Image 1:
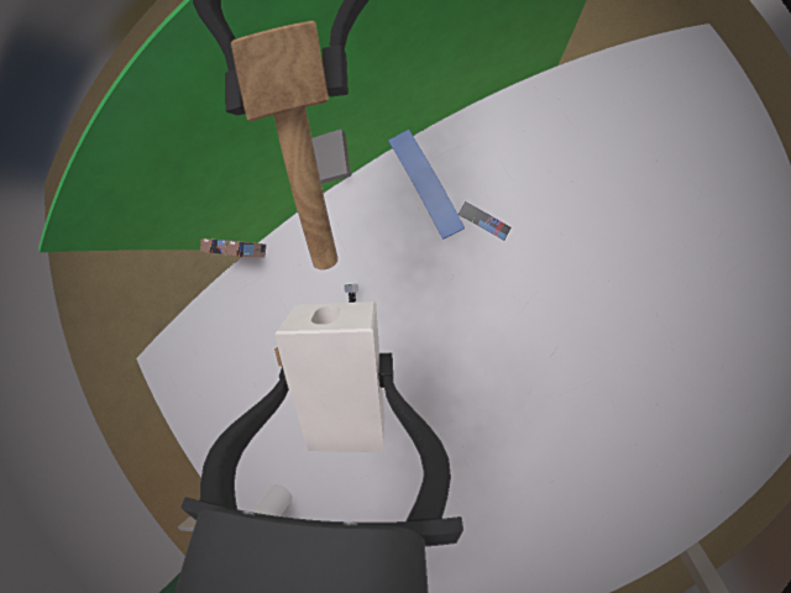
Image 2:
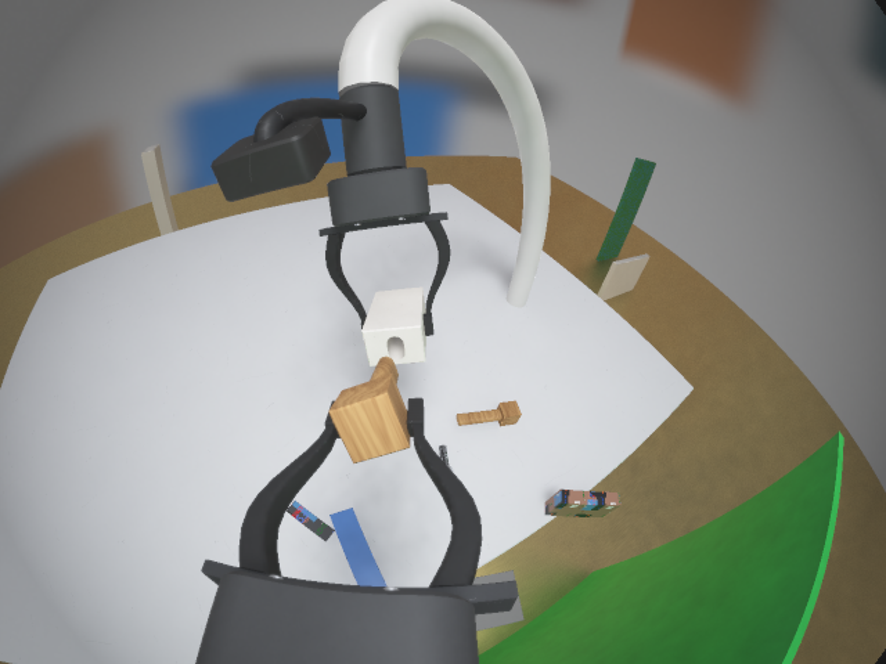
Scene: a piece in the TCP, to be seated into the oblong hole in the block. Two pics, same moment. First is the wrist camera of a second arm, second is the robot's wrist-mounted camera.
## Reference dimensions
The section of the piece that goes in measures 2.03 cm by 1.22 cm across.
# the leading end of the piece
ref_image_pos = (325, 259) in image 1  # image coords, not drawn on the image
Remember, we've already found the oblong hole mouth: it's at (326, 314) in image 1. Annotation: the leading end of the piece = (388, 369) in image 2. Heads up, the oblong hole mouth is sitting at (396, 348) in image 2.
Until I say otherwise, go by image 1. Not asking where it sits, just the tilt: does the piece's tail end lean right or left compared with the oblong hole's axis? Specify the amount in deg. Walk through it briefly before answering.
Tip at (325, 259)
50 mm back along its center line: (300, 157)
If it were straight, that would be at (315, 153)
The difference has a component of 15.2 px left
At about 2.34 px/mm, that's 15.2 / 2.34 = 6.5 mm
Its tail end leans asin(6.5 / 50) = 7° that way, so its tip points right
So: Left, 7 degrees

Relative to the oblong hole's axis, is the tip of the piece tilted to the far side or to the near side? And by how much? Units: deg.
Far side, 17 degrees

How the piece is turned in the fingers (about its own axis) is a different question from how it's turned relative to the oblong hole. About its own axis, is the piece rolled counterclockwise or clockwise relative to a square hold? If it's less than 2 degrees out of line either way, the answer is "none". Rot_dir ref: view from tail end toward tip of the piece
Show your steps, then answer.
Across its tip, its midline runs from (315, 261) to (335, 256)
Square in the fingers, that would run from (315, 260) to (335, 258)
So it's rolled about 16° counterclockwise
So: Counterclockwise

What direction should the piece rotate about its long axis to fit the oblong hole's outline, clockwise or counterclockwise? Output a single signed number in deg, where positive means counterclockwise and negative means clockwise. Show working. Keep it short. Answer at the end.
Across its tip, its midline runs from (315, 261) to (335, 256)
Matched to the oblong hole, that would run from (315, 260) to (335, 258)
So it's rolled about 13° counterclockwise
So: -13

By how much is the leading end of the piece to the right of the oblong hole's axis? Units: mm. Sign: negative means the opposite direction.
3.2

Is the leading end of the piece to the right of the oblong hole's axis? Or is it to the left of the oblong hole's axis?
Right
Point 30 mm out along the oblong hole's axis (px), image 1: (318, 257)
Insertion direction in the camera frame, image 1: [0.05, 0.93, 0.37]
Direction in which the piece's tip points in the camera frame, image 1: [0.11, 0.76, 0.64]
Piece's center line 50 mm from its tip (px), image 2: (380, 392)
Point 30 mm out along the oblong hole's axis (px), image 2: (392, 369)
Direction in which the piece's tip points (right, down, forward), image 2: [-0.04, -0.17, 0.98]
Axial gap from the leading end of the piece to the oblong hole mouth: 28.9 mm
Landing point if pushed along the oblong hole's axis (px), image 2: (391, 348)
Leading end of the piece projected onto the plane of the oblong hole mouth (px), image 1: (332, 314)

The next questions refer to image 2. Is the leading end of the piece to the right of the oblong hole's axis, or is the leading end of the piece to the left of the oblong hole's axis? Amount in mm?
Left, 3.2 mm

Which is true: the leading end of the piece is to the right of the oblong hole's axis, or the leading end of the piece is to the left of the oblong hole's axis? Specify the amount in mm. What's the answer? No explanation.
Left, 3.2 mm
